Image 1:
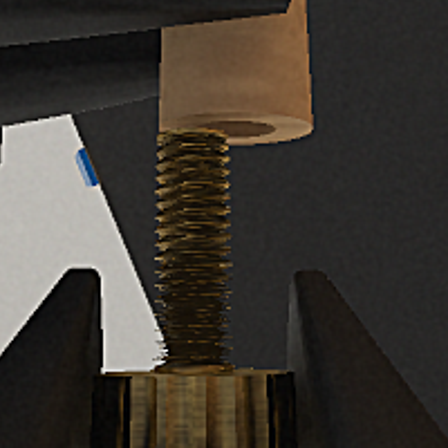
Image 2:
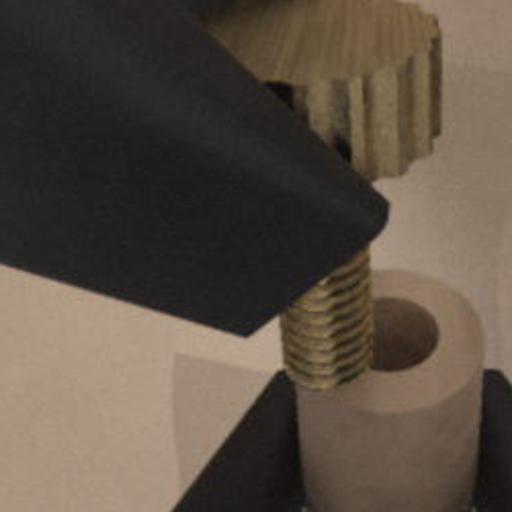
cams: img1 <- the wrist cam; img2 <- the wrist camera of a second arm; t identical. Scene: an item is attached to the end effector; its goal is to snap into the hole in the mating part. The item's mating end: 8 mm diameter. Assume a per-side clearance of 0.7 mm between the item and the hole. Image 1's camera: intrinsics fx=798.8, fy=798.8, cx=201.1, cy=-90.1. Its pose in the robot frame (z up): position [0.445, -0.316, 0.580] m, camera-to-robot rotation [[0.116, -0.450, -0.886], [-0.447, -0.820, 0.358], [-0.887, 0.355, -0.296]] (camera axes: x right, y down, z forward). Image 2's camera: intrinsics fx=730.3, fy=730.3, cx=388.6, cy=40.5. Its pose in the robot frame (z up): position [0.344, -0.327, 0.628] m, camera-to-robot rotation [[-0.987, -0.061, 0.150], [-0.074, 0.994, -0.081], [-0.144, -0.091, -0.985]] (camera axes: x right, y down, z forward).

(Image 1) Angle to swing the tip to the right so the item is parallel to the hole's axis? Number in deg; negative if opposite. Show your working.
Tip at x=192, y=134
20 mm back along its center line: x=193, y=345
If it were straight, that would be at x=190, y=345
The difference has a component of 3.7 px to the right
At about 10.35 px/mm, that's 3.7 / 10.35 = 0.4 mm
Its tail end leans asin(0.4 / 20) = 1° that way, so its tip points to the left
Final answer: 1
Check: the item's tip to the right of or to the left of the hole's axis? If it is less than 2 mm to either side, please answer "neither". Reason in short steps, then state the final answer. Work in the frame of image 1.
Tip at x=192, y=134, hole at x=235, y=129
Gap along the axis ≈ 1.6 mm
Pushed straight in, it lands at x=192, y=119
Its miss has a component of 42.7 px to the left
Scale that way ≈ 8.94 px/mm
Offset = 42.7 / 8.94 = 4.8 mm
Final answer: left
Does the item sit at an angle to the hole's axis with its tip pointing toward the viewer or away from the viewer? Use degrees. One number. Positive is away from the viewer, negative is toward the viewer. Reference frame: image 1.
1
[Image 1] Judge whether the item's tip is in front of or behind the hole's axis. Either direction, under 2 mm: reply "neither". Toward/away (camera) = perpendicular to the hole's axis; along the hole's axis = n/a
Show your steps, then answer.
Image 1: tip at x=192, y=134, hole at x=235, y=129
Image 2: tip at x=328, y=357, hole at x=389, y=332
Let g be the gap along the axis, d the offset away from image 1's camera, and s the offset to the right in image 1
s ≈ -4.8 mm
In image 1 it looks 0.5 mm out along the axis: 0.98 g + 0.2 d + 0.01 s = 0.5
In image 2 it looks -5.2 mm across the axis (right is positive): 1.0 d + 0.03 s = -5.2
Solving: g = 1.6 mm, d = -5.1 mm
Final answer: in front
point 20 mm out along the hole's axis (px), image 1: x=237, y=326
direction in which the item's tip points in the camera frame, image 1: [-0.01, -0.88, 0.47]
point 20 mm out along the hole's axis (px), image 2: x=389, y=144
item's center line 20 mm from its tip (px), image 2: x=315, y=153
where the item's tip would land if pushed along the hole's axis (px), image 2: x=329, y=371
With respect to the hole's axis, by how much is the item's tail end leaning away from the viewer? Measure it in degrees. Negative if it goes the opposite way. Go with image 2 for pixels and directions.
1
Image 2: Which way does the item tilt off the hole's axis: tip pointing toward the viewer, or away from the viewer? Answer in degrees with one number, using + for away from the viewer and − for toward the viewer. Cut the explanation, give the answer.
-1
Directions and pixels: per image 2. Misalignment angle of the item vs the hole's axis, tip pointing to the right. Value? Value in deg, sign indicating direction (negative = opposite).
1
